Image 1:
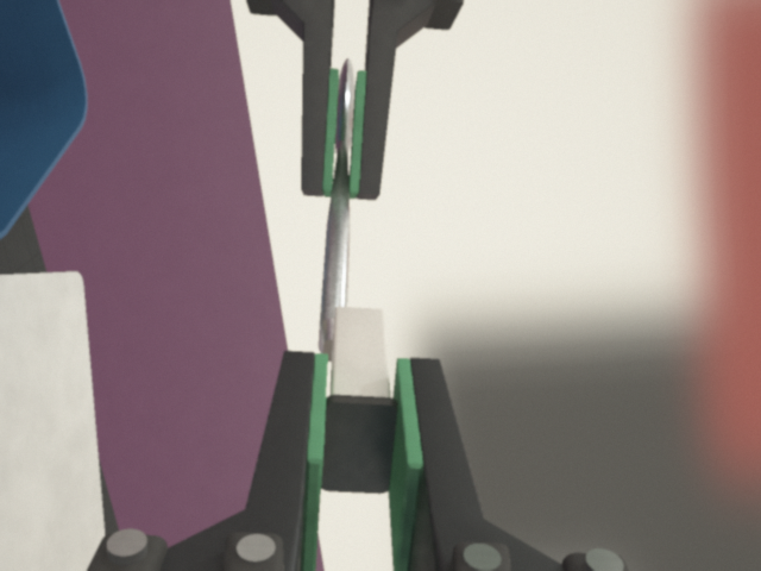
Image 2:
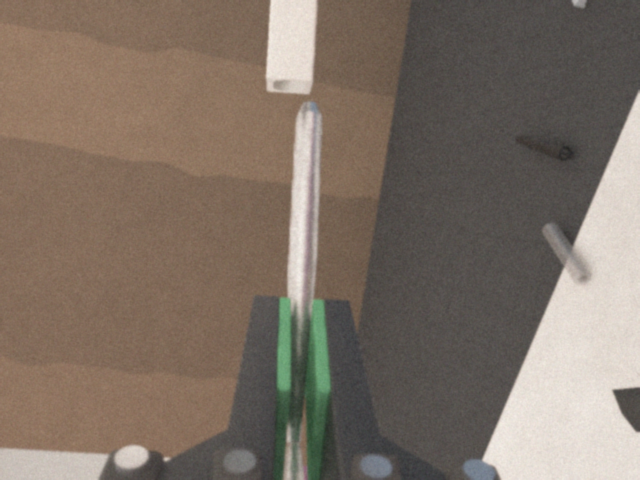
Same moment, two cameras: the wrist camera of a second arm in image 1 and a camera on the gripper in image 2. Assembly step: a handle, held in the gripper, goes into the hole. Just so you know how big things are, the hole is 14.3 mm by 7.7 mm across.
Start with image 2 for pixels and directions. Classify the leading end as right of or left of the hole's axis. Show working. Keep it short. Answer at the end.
Leading end at (309, 109), hole at (289, 86)
Gap along the axis ≈ 4.3 mm
Pushed straight in, it lands at (310, 91)
Its miss has a component of 21.7 px right
Scale that way ≈ 4.16 px/mm
Offset = 21.7 / 4.16 = 5.2 mm
Final answer: Right
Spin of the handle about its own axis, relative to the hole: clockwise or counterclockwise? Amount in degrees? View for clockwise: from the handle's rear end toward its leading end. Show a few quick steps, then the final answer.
Across its leading end, its midline runs from (301, 108) to (316, 109)
Matched to the hole, that would run from (301, 108) to (316, 109)
So it's rolled about 0°
Final answer: 0°
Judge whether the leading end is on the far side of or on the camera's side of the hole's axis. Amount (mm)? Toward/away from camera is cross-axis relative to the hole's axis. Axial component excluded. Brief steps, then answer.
Image 2: leading end at (309, 109), hole at (289, 86)
Image 1: leading end at (331, 350), hole at (356, 343)
Let g be the gap along the axis, d the offset away from image 2's camera, and s the offset to the right in image 2
s ≈ 5.2 mm
In image 2 it looks 5.1 mm out along the axis: 0.98 g + 0.18 d = 5.1
In image 1 it looks -1.6 mm out along the axis: 0.48 g - 0.87 d + 0.09 s = -1.6
Solving: g = 4.3 mm, d = 4.8 mm
Final answer: Far side, 4.8 mm
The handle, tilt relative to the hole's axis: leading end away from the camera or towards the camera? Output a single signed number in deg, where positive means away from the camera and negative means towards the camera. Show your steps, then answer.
If it were straight, the handle would be seen about 81° from end-on
It's seen about 62° from end-on
Its rear end leans 81 - 62 = 19° towards the camera, so its leading end points away from the camera
Final answer: 19
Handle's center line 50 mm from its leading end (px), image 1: (339, 209)
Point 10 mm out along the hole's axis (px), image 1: (356, 321)
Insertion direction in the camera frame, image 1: [0.03, 0.42, -0.91]
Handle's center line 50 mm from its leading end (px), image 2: (299, 310)
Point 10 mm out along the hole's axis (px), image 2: (286, 128)
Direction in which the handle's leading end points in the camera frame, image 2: [0.04, -0.95, 0.30]
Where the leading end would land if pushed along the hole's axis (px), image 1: (330, 360)
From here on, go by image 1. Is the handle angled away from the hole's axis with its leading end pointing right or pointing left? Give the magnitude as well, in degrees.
Left, 1°
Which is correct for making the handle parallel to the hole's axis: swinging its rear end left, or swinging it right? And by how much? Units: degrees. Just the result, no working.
Left, 1°
